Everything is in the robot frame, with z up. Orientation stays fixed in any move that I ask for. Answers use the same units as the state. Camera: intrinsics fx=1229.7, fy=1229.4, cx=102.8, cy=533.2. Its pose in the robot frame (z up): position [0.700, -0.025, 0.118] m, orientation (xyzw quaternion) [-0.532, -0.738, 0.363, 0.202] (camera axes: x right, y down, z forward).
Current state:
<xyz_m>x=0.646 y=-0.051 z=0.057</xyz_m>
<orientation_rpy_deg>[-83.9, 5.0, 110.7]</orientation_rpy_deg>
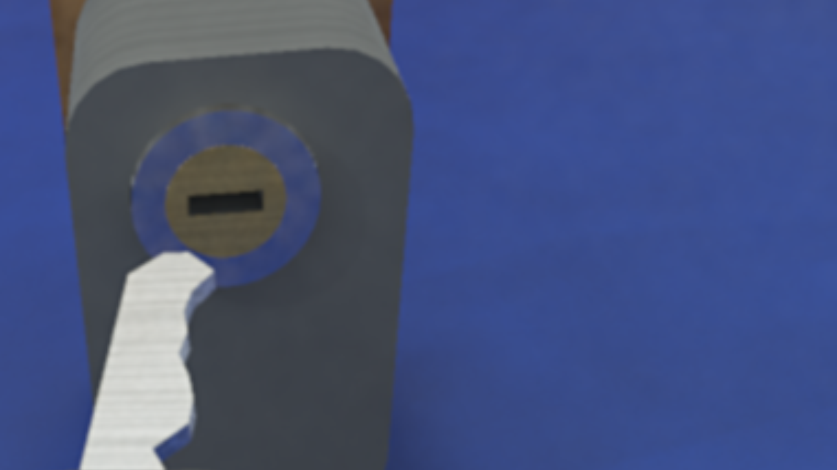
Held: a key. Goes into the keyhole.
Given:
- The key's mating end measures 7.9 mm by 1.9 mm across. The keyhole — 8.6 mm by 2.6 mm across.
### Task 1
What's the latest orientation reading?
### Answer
[-83.9, 5.0, 110.7]
